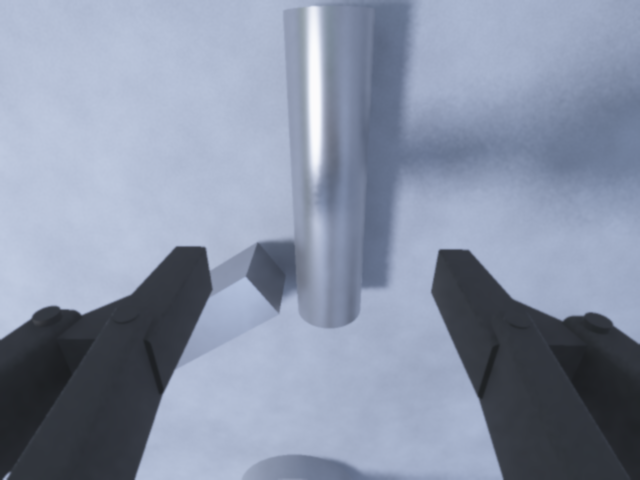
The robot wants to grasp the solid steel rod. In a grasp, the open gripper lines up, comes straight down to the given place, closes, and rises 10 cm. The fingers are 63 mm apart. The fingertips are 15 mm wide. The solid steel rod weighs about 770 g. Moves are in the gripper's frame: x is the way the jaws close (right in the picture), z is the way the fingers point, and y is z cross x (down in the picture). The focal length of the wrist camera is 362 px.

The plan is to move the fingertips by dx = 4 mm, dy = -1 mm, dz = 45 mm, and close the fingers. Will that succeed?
No
